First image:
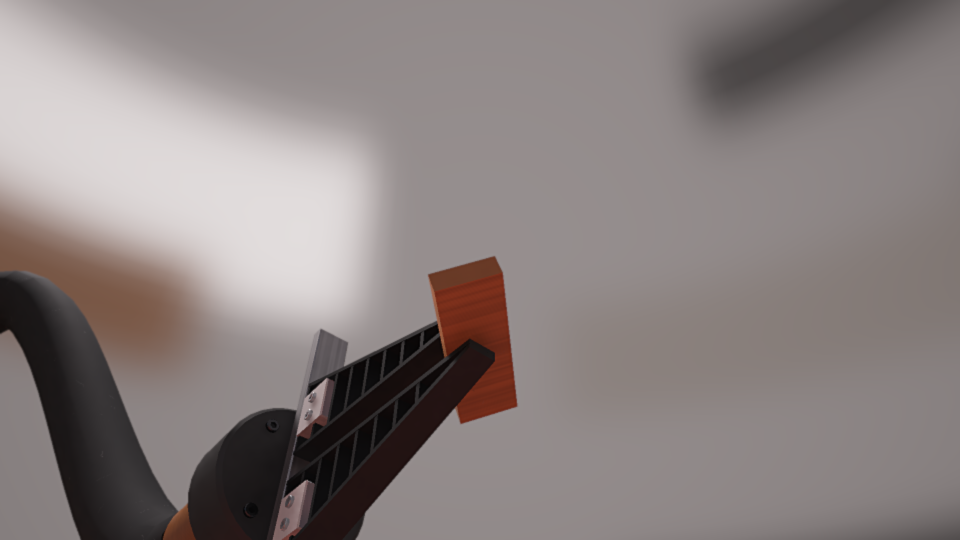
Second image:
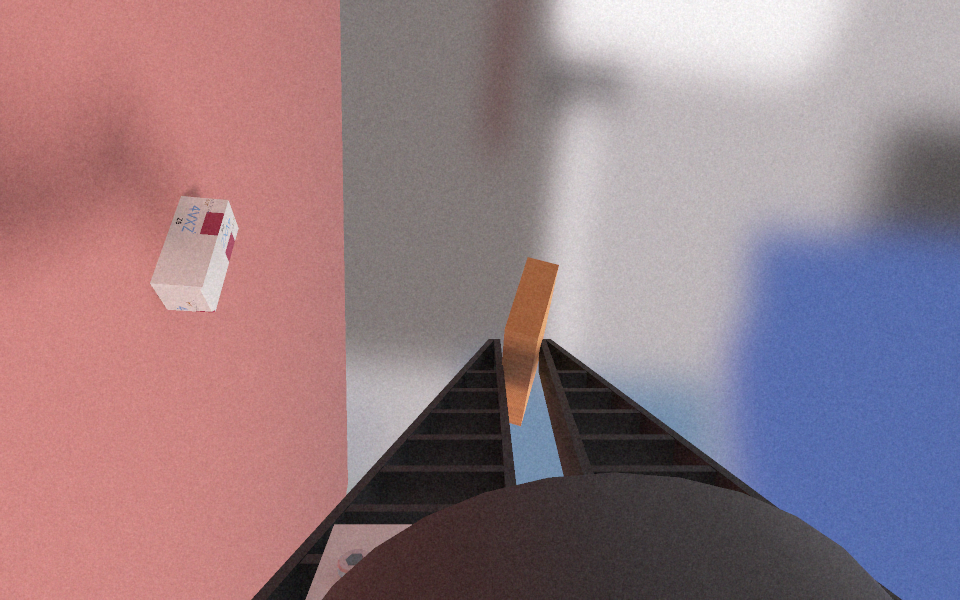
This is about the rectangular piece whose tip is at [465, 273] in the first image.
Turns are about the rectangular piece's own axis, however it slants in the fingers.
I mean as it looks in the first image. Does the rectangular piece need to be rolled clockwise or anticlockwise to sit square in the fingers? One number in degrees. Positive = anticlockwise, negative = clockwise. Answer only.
-17
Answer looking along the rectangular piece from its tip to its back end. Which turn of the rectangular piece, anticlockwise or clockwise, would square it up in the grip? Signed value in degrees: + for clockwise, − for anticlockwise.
17
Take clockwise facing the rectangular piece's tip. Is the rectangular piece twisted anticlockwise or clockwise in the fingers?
anticlockwise
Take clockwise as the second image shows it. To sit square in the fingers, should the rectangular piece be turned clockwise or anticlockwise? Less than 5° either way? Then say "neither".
anticlockwise
